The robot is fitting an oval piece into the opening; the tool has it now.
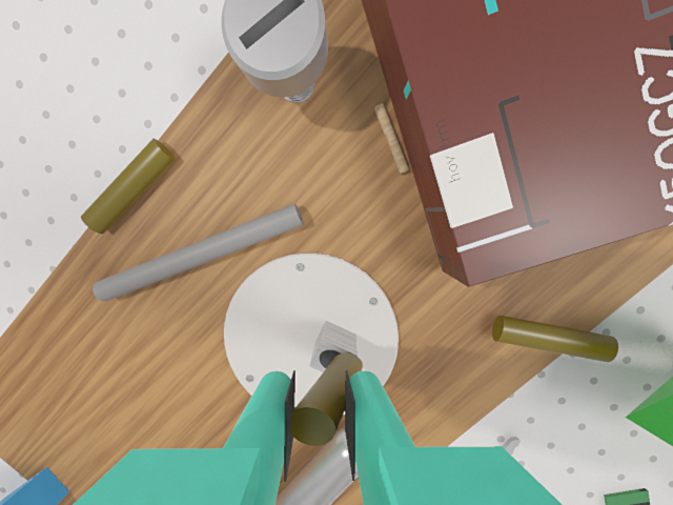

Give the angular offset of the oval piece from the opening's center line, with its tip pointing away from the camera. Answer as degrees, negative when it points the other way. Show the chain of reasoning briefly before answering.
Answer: Tip at [347, 364]
50 mm back along its center line: [320, 409]
If it were straight, that would be at [348, 439]
The difference has a component of 24.5 px towards the camera
At about 2.78 px/mm, that's 24.5 / 2.78 = 8.8 mm
Its rear end leans asin(8.8 / 50) = 10° that way, so its tip points away from the camera
Answer: 10

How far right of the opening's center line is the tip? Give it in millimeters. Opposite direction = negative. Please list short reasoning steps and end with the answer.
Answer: Tip at [347, 364], opening at [333, 361]
Gap along the axis ≈ 2.8 mm
Pushed straight in, it lands at [347, 361]
Its miss has a component of 14.3 px right
Scale that way ≈ 2.02 px/mm
Offset = 14.3 / 2.02 = 7.1 mm
Answer: 7.1

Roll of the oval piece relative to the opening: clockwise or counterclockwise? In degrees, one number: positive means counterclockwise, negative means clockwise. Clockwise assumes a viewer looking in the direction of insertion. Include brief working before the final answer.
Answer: Across its tip, its midline runs from [333, 362] to [362, 366]
Matched to the opening, that would run from [334, 356] to [361, 372]
So it's rolled about 24° counterclockwise
Answer: 24
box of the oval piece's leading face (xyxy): [333, 353, 362, 375]
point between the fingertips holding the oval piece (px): [320, 400]
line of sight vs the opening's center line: 27 degrees
